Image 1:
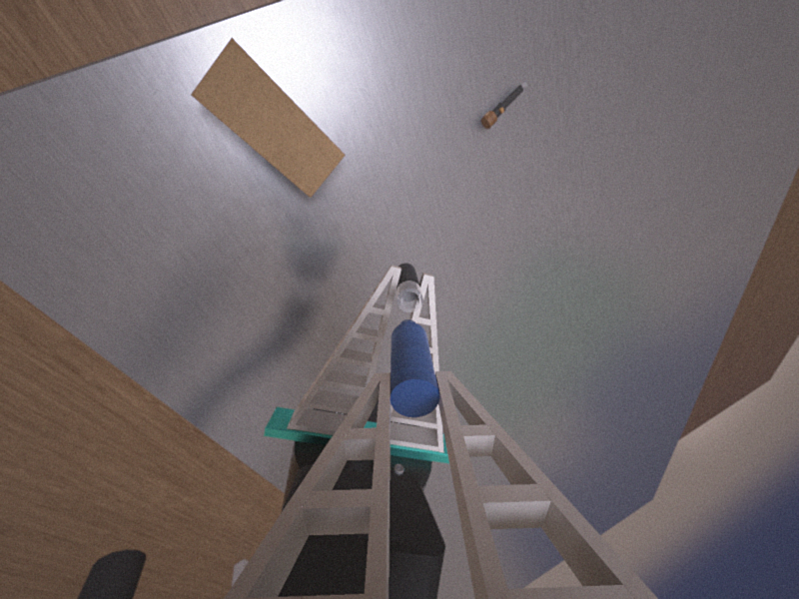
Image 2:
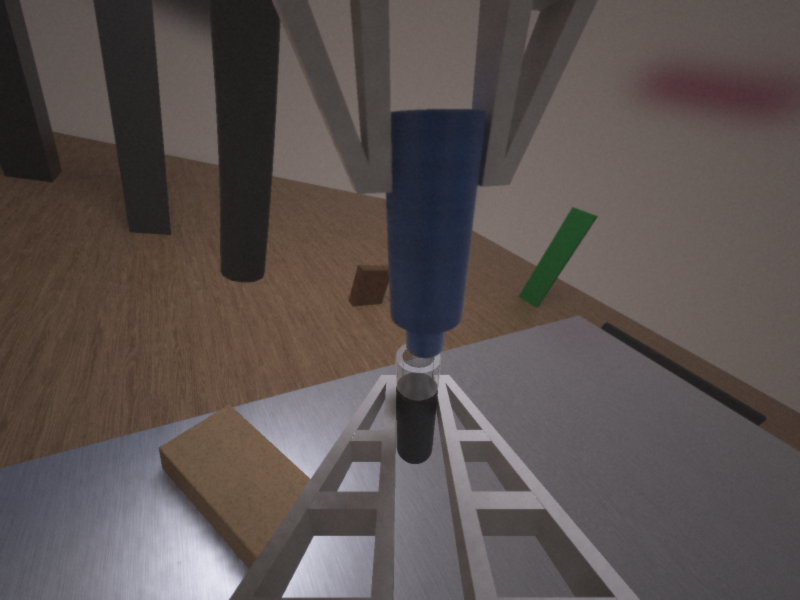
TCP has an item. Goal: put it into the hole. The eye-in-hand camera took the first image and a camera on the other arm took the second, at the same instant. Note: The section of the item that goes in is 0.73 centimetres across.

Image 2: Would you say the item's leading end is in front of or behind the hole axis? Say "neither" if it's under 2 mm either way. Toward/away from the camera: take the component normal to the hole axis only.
In front
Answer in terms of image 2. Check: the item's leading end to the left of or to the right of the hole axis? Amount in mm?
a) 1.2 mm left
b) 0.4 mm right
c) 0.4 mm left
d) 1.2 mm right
d
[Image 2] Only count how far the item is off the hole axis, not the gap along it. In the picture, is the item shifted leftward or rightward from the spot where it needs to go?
It's shifted rightward.
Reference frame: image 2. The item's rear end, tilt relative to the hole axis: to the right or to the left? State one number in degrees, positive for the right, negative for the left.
-1
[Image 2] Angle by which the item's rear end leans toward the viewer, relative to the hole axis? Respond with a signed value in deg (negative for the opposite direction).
0
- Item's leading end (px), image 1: (407, 327)
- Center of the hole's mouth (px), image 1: (410, 300)
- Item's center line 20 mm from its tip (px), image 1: (410, 358)
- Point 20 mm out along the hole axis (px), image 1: (414, 324)
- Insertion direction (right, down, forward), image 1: [-0.03, -0.41, 0.91]
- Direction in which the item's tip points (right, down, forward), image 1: [-0.02, -0.40, 0.92]
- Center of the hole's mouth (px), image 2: (418, 356)
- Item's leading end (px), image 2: (424, 346)
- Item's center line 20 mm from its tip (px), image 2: (428, 248)
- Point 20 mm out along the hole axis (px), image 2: (421, 279)
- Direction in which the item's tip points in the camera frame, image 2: [0.01, 0.86, 0.50]
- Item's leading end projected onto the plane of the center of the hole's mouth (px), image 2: (422, 379)
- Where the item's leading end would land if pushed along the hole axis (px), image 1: (406, 316)
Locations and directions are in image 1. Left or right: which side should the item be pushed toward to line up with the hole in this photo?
right
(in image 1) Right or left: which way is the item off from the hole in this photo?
It's off to the left.
